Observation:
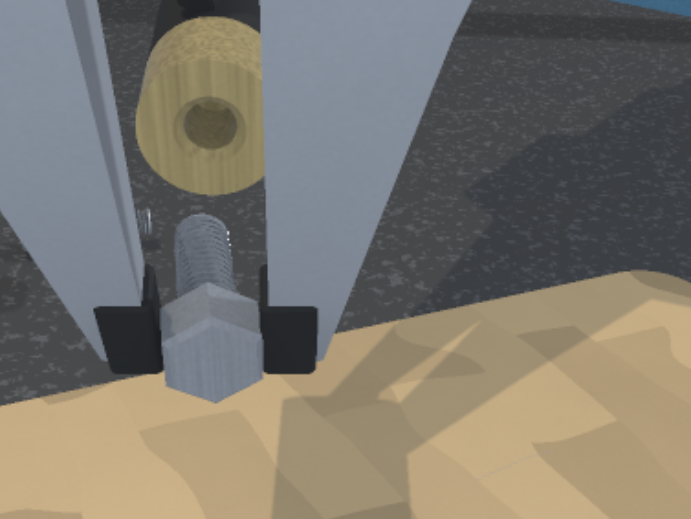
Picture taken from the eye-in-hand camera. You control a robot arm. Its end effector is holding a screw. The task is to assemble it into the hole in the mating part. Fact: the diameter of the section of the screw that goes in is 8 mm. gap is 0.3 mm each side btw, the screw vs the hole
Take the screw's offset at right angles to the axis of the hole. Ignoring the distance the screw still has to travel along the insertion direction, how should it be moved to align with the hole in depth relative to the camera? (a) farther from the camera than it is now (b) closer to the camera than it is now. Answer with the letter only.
b
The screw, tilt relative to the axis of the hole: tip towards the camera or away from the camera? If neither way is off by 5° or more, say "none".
none
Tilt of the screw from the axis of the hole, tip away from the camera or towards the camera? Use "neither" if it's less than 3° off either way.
neither
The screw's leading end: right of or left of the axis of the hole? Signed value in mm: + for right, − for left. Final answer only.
0
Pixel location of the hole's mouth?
[209, 130]
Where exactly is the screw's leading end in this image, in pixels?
[201, 235]
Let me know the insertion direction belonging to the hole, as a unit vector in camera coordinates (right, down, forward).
[0.02, -0.68, 0.73]
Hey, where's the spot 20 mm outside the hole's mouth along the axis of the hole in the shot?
[202, 198]
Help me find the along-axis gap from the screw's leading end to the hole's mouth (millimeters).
24
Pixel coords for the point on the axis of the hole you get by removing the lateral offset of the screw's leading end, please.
[200, 215]
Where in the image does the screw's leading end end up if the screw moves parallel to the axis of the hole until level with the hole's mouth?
[210, 150]
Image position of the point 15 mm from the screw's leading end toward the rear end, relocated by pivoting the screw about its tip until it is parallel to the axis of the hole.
[194, 299]
